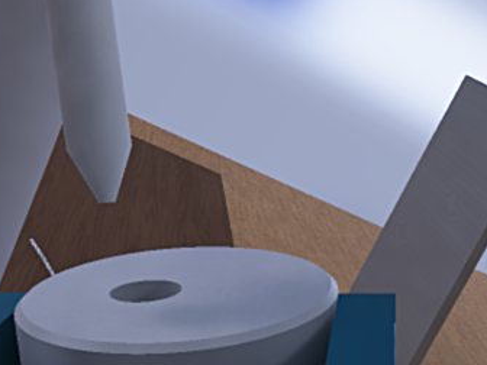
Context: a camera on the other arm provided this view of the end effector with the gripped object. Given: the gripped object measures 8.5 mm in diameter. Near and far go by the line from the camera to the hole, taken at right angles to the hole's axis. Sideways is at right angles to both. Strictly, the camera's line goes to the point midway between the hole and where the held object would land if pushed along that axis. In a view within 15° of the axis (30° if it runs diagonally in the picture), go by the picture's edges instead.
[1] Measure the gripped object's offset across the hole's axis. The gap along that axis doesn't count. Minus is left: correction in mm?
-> 4.2 mm
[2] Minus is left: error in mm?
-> -4.2 mm
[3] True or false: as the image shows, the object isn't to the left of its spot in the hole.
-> False
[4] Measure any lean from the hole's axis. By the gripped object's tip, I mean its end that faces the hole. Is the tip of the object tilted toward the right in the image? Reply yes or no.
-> yes
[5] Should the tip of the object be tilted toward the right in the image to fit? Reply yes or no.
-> no
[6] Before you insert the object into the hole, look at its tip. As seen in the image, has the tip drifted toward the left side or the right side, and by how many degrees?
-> The right side, 2 degrees
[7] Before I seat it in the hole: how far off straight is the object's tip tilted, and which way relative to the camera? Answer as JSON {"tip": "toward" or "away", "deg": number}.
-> {"tip": "toward", "deg": 12}
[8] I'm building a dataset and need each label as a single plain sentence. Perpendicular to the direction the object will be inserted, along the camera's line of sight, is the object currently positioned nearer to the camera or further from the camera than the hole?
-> It is positioned nearer to the camera.
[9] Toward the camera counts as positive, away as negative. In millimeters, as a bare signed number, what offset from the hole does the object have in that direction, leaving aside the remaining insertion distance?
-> 7.2
